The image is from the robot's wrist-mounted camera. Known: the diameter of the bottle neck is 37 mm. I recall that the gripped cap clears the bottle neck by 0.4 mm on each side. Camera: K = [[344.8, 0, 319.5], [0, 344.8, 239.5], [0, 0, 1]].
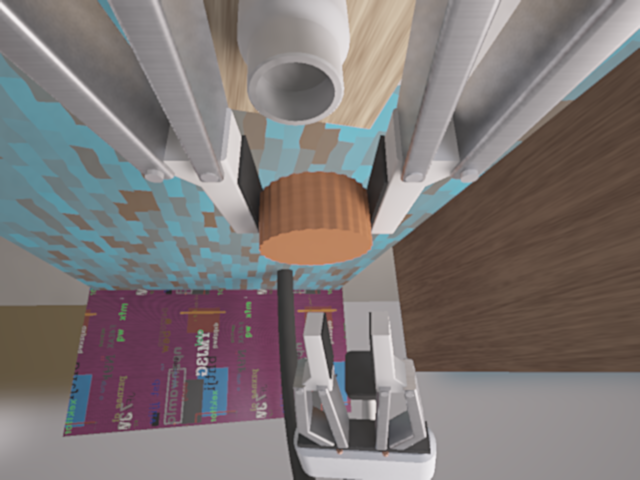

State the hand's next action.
Move the gripped cap 5 mm left and 19 mm toward the camera. Then slide it straight on.

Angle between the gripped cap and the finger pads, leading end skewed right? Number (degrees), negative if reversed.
-3
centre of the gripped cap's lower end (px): [313, 199]
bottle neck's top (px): [295, 94]
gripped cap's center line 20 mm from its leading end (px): [315, 246]
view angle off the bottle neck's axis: 47°
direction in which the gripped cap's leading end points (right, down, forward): [-0.05, -0.94, 0.34]

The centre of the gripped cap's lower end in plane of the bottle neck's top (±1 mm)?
no
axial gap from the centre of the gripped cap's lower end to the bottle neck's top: 35 mm
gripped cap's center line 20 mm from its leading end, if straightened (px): [315, 246]
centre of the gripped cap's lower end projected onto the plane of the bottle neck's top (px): [310, 127]
